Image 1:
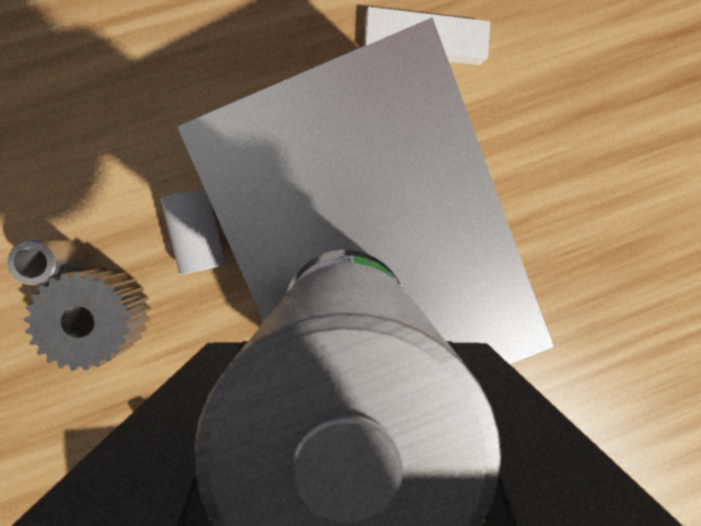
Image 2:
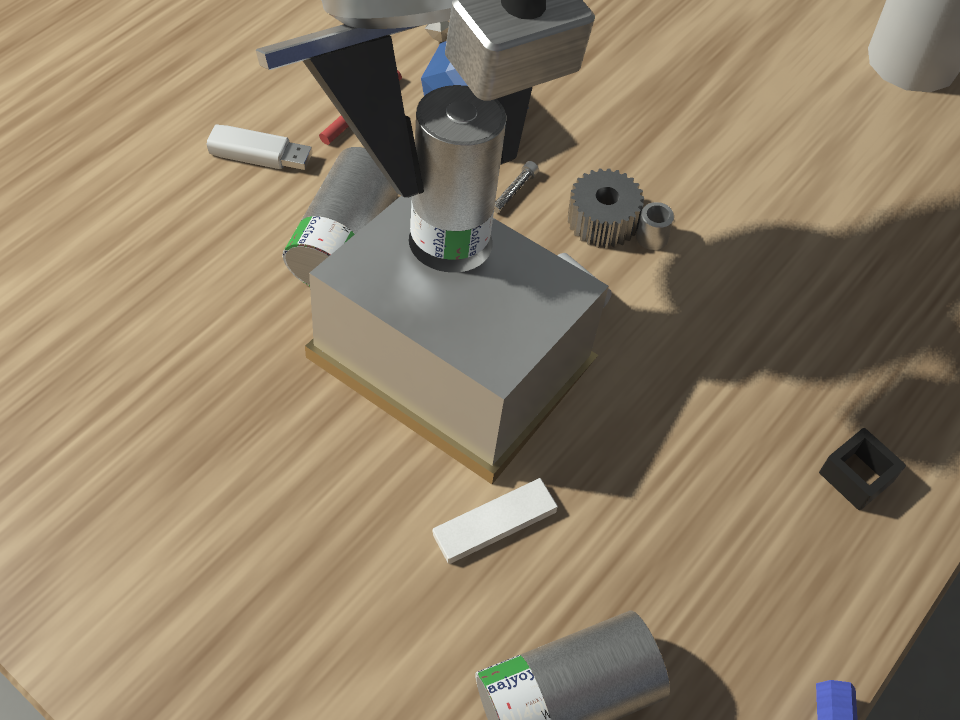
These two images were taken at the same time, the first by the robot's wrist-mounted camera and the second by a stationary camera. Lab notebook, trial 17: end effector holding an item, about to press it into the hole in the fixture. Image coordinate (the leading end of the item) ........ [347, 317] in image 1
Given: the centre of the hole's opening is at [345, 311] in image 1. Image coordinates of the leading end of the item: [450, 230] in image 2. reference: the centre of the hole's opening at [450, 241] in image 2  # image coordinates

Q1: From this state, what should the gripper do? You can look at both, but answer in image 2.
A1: It's lined up and straight, so push it straight in.
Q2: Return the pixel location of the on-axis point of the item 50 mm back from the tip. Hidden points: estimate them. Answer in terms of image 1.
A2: [347, 412]
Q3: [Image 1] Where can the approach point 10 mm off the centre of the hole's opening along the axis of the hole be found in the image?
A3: [345, 320]
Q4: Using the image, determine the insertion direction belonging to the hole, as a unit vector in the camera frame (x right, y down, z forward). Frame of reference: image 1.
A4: [0.00, -0.10, 0.99]
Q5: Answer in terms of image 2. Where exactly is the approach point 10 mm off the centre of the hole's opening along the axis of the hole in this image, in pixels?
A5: [452, 224]
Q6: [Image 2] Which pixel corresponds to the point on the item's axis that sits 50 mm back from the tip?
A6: [459, 136]
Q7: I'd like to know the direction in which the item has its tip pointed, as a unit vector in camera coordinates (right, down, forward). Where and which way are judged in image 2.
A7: [-0.09, 0.60, 0.80]
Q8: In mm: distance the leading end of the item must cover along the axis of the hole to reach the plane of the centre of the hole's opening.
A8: 6.7 mm
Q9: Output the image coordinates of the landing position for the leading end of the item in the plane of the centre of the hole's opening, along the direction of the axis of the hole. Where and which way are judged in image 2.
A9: [449, 241]
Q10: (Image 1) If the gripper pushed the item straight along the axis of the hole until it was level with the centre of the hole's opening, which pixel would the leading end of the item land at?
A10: [347, 311]
